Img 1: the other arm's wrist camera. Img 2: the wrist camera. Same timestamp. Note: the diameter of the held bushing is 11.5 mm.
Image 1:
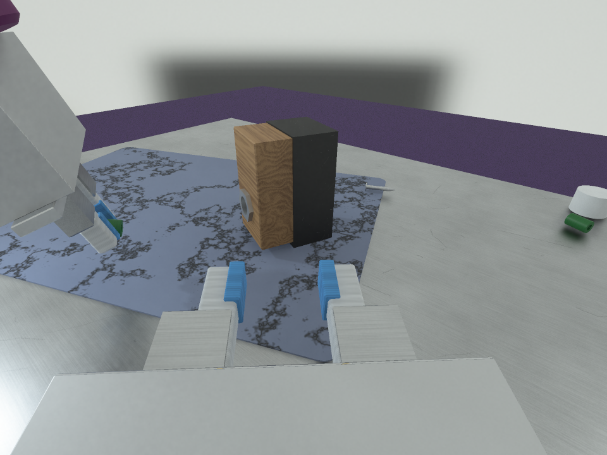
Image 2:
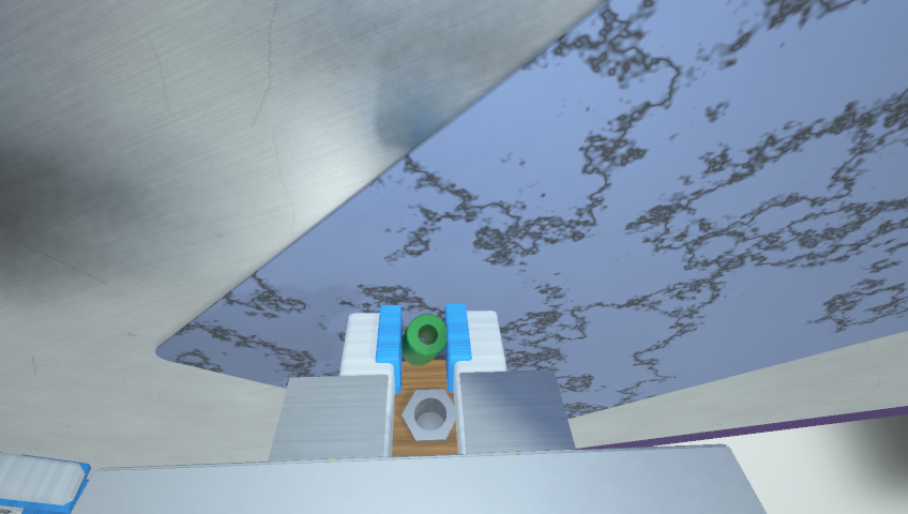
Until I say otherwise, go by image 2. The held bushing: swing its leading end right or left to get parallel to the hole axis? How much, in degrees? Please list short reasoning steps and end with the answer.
Leading end at (418, 346)
10 mm back along its center line: (423, 340)
If it were straight, that would be at (418, 332)
The difference has a component of 5.6 px right
At about 3.54 px/mm, that's 5.6 / 3.54 = 1.6 mm
Its back end leans asin(1.6 / 10) = 9° that way, so its leading end points left
Answer: Right, 9°
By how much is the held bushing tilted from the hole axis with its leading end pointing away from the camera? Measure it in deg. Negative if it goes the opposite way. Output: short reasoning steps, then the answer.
Leading end at (418, 346)
10 mm back along its center line: (423, 340)
If it were straight, that would be at (418, 332)
The difference has a component of 7.1 px closer to the camera
At about 3.25 px/mm, that's 7.1 / 3.25 = 2.2 mm
Its back end leans asin(2.2 / 10) = 13° that way, so its leading end points farther from the camera
Answer: 13
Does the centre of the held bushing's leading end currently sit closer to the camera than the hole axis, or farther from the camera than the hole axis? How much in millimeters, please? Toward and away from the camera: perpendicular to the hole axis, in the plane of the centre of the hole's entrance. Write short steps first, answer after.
Image 2: leading end at (418, 346), hole at (430, 414)
Image 1: leading end at (121, 228), hole at (243, 205)
Let g be the gap along the axis, d the offset away from image 2's camera, and s the offset to the right in image 2
s ≈ -4.2 mm
In image 2 it looks 19.3 mm out along the axis: 0.27 g + 0.96 d + 0.03 s = 19.3
In image 1 it looks 81.7 mm out along the axis: 0.97 g + 0.12 d + 0.21 s = 81.7
Solving: g = 85.6 mm, d = -3.8 mm
Answer: Closer, 3.8 mm
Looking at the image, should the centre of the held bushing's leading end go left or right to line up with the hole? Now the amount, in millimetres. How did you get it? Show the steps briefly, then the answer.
Leading end at (418, 346), hole at (430, 414)
Gap along the axis ≈ 85.6 mm
Pushed straight in, it lands at (421, 423)
Its miss has a component of 9.2 px left
Scale that way ≈ 2.22 px/mm
Offset = 9.2 / 2.22 = 4.1 mm
Answer: Right, 4.1 mm
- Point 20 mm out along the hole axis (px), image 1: (218, 210)
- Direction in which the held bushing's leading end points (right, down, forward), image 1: [0.93, 0.04, 0.37]
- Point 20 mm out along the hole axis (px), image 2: (430, 400)
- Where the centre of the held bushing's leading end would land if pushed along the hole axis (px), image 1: (245, 202)
